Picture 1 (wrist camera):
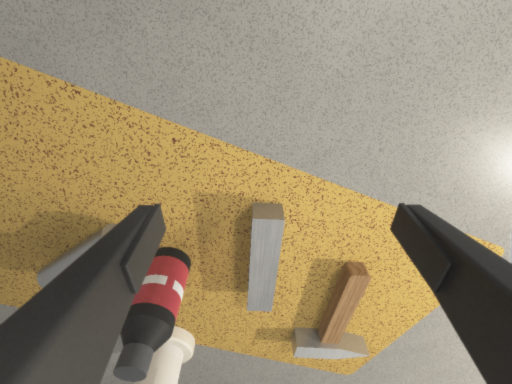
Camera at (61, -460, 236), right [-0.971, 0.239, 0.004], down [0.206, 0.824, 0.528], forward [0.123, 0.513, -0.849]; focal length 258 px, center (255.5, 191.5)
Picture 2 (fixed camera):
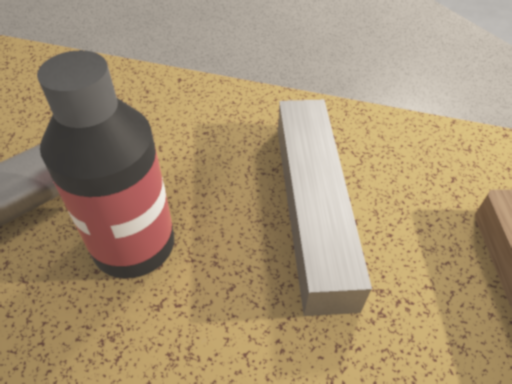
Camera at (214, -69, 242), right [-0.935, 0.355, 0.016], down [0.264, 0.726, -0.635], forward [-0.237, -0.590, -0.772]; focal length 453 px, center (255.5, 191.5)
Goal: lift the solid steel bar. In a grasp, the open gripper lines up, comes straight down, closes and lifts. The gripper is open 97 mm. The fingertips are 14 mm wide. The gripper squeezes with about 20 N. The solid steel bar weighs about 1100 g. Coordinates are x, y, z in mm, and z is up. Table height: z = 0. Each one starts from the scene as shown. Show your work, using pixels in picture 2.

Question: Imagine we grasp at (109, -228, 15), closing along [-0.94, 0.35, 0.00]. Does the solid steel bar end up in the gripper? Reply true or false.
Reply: Open fingertips: (240, 192) and (389, 193)
Their height above the table: 15 mm
Way in: clear.
The fingers overlap it by 14 mm from their tips.
Width at the pads: 33 mm
Once gripped, the pads press on it head-on.
Weight: about 1100 g
Center of mass: (315, 193), 1 mm horizontally from the middle of where it's gripped
The pads can hold that.
Answer: true

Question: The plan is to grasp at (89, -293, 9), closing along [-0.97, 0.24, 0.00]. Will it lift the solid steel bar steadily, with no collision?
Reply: Open fingertips: (236, 132) and (362, 123)
Their height above the table: 9 mm
Way in: clear.
The fingers overlap it by 20 mm from their tips.
Width at the pads: 33 mm
Once gripped, the pads press on it head-on.
Weight: about 1100 g
Center of mass: (315, 193), 69 mm horizontally from the middle of where it's gripped
That's more twist than the pads can resist.
Answer: No.

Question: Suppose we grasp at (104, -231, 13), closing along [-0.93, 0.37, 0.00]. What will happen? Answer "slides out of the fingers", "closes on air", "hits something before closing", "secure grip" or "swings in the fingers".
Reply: Open fingertips: (245, 188) and (392, 191)
Their height above the table: 13 mm
Way in: clear.
The fingers overlap it by 16 mm from their tips.
Width at the pads: 33 mm
Once gripped, the pads press on it head-on.
Weight: about 1100 g
Center of mass: (315, 193), 5 mm horizontally from the middle of where it's gripped
The pads can hold that.
Answer: secure grip
